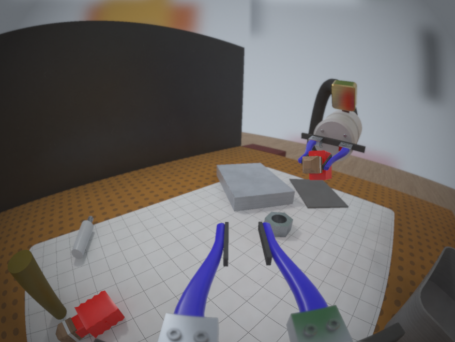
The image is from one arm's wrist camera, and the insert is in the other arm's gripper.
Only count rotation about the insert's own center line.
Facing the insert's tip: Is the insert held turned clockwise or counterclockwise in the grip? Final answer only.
counterclockwise
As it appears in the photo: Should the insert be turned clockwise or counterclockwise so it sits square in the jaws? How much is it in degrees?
15 degrees clockwise
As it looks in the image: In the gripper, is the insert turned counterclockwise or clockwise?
counterclockwise
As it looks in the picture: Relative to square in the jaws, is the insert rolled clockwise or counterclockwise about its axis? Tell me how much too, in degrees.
15 degrees counterclockwise
